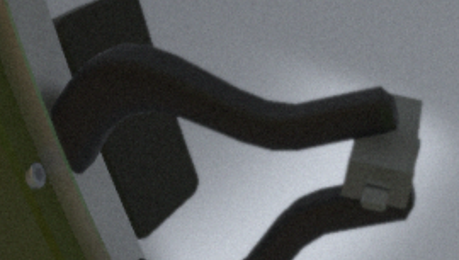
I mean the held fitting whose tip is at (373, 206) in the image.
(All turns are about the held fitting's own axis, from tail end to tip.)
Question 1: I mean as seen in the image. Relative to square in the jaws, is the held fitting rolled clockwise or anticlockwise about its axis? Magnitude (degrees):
25° clockwise

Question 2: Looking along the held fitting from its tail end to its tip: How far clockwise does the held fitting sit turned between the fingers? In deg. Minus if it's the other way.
-25

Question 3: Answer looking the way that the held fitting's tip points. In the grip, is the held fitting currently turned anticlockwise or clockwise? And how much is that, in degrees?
25° anticlockwise
